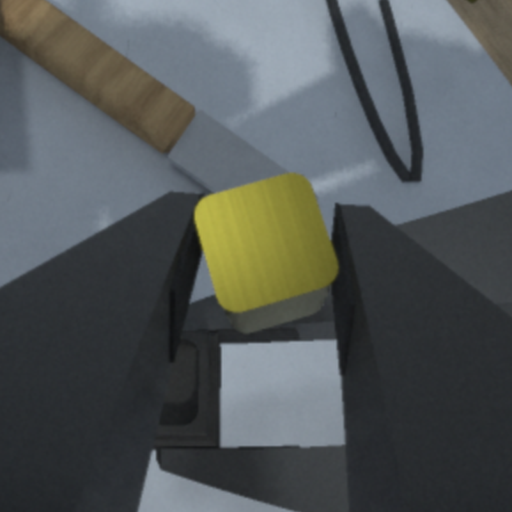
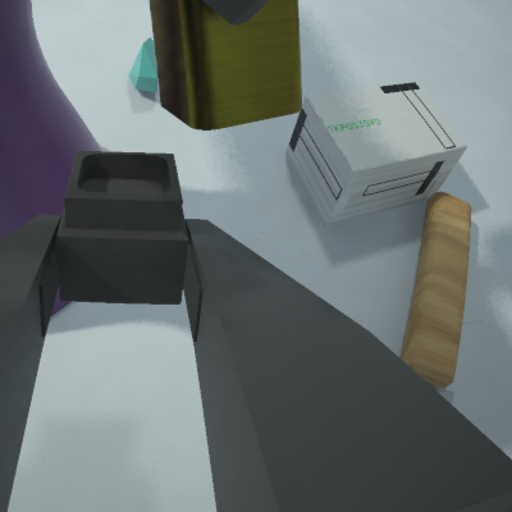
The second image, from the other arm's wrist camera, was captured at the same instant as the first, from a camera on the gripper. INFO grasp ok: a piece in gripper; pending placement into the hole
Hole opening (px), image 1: (153, 381)
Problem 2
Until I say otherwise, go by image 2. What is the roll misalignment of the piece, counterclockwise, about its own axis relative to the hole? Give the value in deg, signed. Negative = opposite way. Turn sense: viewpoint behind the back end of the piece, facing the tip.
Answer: 16
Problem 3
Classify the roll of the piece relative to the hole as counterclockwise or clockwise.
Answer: Counterclockwise
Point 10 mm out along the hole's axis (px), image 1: (146, 371)
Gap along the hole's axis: 21.2 mm
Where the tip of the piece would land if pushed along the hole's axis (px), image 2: (214, 233)
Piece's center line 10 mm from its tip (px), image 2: (224, 36)
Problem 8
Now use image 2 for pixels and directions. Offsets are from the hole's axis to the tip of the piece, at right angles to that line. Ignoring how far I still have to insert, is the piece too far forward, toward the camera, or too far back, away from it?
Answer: It's too far forward.
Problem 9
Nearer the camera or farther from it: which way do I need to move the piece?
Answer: Farther from it.
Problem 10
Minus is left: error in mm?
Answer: 16.5 mm
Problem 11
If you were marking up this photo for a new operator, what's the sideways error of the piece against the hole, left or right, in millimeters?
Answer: Right, 16.5 mm
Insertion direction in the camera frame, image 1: [0.01, 0.54, 0.84]
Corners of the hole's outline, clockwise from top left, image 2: (83, 153), (166, 155), (172, 194), (75, 191)
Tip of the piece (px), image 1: (267, 277)
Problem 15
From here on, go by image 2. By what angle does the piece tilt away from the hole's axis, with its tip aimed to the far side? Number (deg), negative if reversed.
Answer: -1
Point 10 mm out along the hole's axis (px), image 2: (126, 124)
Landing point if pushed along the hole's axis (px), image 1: (265, 311)
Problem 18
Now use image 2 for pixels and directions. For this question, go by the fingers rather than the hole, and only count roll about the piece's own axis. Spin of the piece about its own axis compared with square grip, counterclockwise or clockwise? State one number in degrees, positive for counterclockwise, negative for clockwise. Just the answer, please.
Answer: 21
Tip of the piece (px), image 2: (228, 105)
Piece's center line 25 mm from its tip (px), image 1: (265, 246)
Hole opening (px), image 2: (124, 172)
